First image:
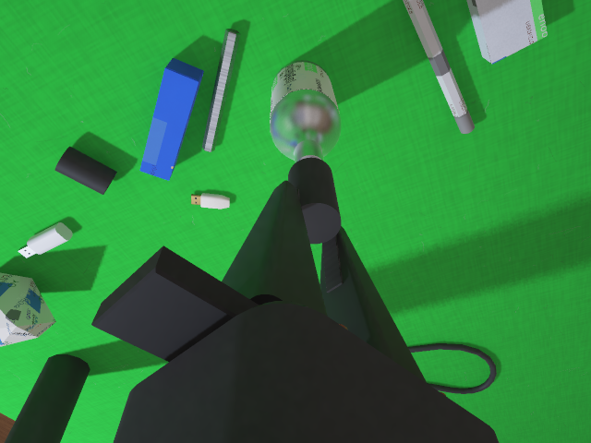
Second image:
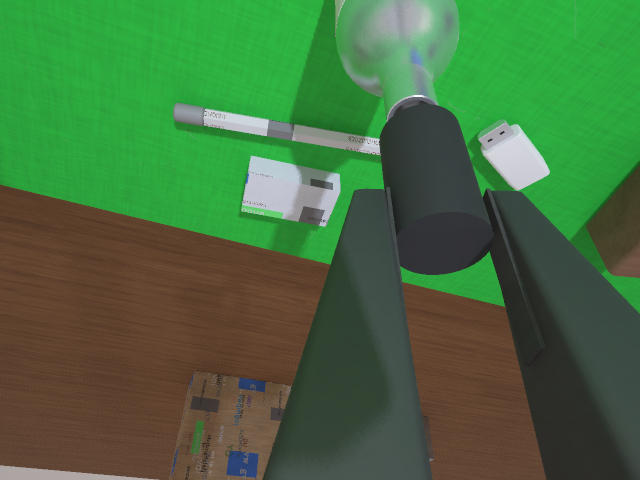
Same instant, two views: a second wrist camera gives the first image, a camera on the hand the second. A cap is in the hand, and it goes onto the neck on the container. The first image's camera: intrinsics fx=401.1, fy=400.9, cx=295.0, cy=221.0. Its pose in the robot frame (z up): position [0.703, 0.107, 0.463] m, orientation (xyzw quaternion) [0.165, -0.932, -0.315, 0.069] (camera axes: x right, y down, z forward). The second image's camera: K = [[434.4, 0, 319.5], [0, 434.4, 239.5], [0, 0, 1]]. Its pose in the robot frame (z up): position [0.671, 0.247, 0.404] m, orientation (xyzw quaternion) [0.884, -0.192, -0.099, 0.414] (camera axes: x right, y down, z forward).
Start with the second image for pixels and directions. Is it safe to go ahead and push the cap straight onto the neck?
Yes. It's lined up and straight, so push it straight on.
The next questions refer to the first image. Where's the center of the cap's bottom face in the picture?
(310, 176)
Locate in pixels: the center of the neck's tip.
(309, 168)
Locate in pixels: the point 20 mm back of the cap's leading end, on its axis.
(313, 205)
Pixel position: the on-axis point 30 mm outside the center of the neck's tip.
(314, 211)
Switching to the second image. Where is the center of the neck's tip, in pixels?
(413, 119)
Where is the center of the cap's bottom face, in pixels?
(419, 138)
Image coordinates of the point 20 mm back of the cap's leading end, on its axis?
(432, 202)
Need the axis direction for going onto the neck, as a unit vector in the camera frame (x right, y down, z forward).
[0.02, -0.77, 0.64]
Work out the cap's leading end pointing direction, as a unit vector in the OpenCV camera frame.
[0.02, -0.77, 0.64]
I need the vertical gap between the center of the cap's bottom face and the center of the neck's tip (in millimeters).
7
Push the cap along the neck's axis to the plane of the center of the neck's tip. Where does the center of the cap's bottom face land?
(415, 119)
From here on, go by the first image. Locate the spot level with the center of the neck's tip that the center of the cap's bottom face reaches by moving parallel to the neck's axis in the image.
(309, 167)
